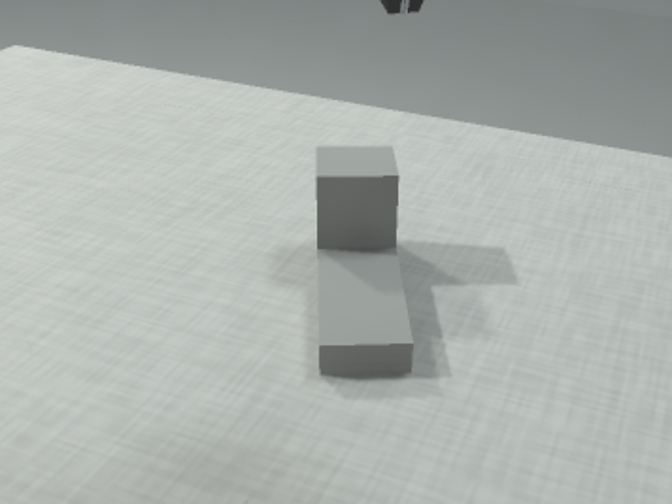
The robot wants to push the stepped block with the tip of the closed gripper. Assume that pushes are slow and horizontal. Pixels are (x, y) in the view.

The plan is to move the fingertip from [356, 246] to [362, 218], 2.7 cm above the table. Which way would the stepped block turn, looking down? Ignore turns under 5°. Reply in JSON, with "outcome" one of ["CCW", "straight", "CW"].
{"outcome": "straight"}
